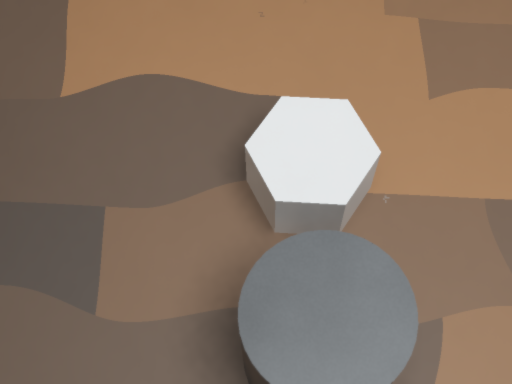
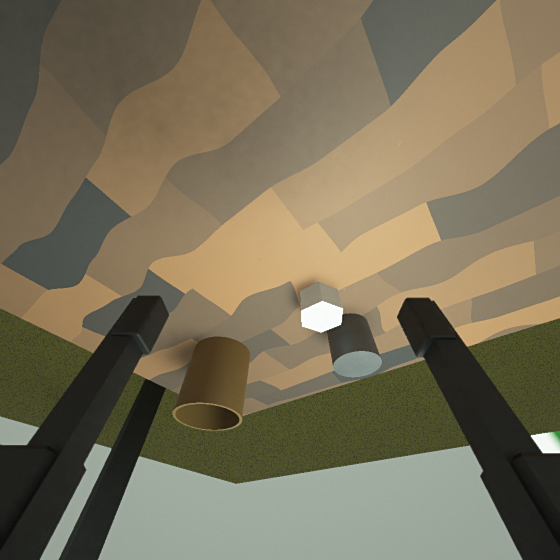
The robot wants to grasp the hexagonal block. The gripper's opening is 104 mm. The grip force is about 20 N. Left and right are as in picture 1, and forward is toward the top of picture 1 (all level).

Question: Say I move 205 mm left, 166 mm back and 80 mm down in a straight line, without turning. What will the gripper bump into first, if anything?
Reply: The mug
